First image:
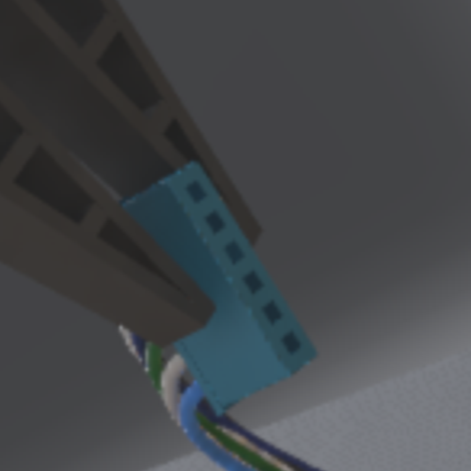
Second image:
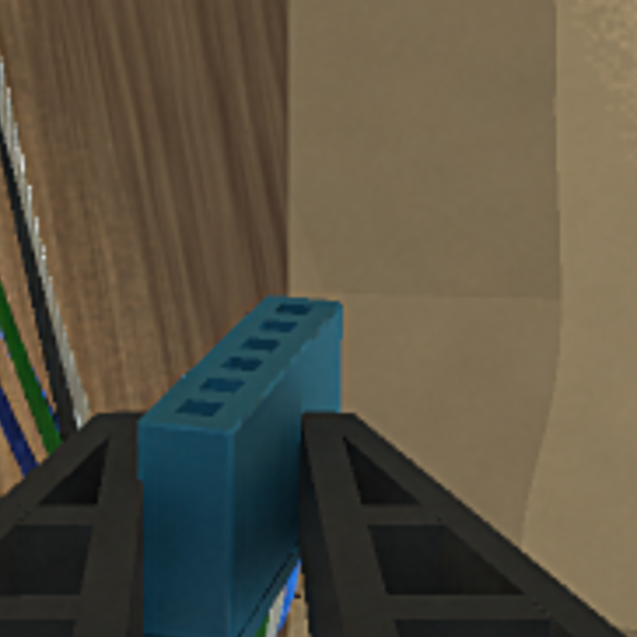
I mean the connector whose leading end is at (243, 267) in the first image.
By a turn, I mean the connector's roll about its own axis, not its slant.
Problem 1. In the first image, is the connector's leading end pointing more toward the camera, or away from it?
toward
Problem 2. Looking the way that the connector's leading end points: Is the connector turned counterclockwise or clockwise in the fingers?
counterclockwise
